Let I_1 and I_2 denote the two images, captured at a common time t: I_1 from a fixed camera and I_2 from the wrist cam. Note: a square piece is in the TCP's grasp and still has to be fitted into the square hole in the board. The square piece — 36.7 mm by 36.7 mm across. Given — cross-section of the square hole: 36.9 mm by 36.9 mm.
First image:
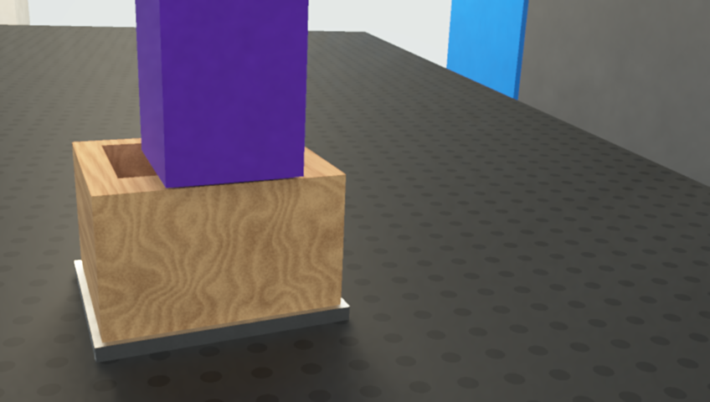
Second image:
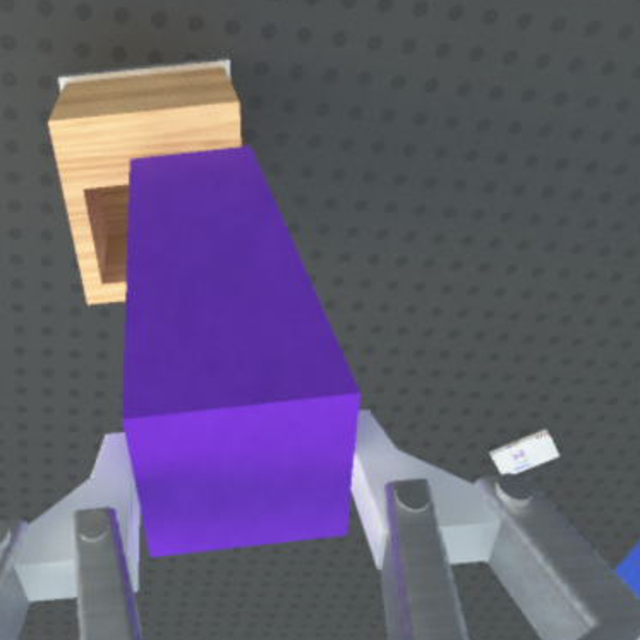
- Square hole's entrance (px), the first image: (174, 156)
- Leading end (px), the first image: (219, 162)
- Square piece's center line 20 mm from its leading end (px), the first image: (218, 91)
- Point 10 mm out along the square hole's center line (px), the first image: (173, 122)
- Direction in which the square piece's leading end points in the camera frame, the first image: [-0.05, 0.94, 0.33]
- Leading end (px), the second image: (194, 205)
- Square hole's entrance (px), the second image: (148, 233)
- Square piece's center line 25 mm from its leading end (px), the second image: (201, 246)
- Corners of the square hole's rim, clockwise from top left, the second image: (82, 188), (199, 177), (207, 273), (101, 284)
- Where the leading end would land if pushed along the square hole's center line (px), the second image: (194, 203)
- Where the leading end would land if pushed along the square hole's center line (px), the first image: (219, 168)
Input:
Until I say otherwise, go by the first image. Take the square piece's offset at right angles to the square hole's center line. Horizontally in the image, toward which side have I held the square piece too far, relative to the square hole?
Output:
The right.
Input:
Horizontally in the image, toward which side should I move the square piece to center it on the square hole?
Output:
The left.
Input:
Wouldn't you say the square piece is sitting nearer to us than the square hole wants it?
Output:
Yes
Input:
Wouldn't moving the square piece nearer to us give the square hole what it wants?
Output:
No
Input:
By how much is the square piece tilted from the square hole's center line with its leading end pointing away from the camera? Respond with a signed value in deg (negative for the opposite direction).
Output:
1
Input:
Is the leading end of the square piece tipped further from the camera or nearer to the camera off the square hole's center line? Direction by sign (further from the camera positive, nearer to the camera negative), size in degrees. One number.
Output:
1
